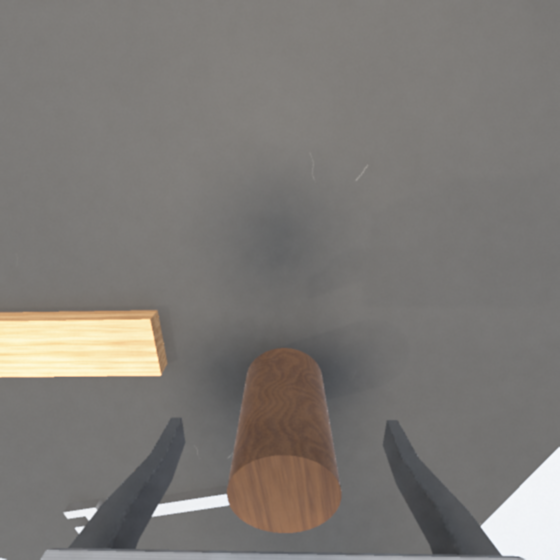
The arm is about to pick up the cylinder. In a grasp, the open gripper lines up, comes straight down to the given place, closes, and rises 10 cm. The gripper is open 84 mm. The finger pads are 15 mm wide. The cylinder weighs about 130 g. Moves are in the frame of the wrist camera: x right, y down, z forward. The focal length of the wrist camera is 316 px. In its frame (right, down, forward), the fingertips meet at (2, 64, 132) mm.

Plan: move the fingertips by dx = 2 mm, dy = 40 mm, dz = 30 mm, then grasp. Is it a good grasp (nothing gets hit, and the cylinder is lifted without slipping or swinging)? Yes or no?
Yes

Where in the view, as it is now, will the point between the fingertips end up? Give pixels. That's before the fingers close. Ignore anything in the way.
(287, 483)
